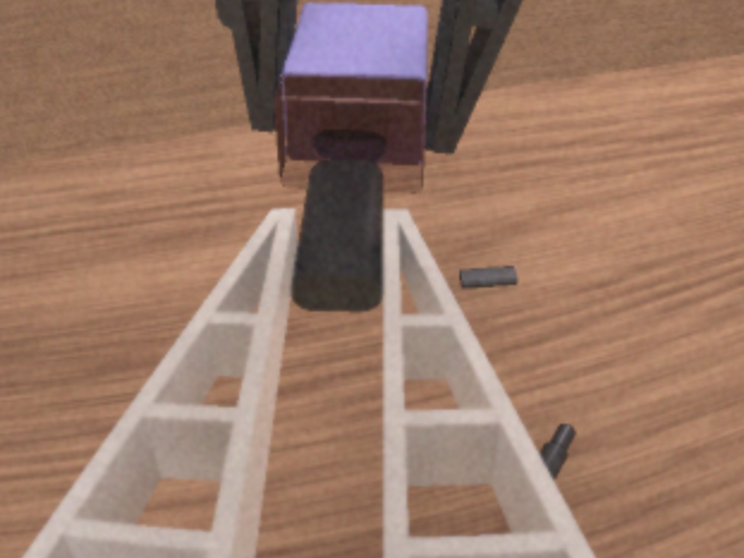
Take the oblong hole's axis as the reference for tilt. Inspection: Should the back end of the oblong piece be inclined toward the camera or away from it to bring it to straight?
The back end should be inclined 8.9° away from the camera.

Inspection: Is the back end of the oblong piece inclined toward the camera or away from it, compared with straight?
The back end is inclined 8.9° toward the camera.

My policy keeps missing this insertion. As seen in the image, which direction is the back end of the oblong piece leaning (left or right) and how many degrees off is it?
Right, 1.5 degrees

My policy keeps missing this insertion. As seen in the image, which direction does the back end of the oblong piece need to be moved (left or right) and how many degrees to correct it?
Left, 1.5 degrees
